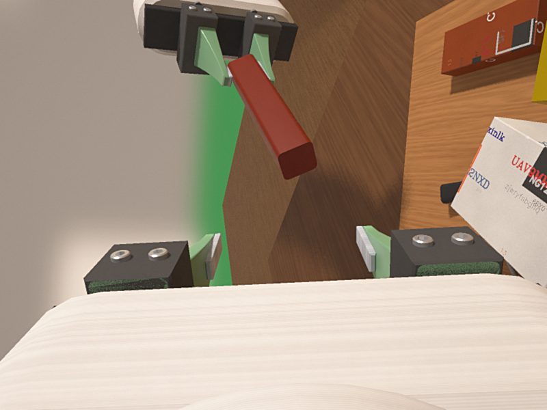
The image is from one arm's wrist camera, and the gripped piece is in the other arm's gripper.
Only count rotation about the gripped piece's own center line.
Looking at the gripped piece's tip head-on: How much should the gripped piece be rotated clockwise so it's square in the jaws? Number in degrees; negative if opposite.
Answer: +28
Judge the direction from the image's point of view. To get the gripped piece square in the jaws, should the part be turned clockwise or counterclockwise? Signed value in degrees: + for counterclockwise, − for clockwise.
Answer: -28
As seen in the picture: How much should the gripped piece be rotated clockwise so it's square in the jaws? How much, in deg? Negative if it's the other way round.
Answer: +28
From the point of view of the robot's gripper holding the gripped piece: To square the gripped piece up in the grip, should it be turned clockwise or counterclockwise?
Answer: Counterclockwise
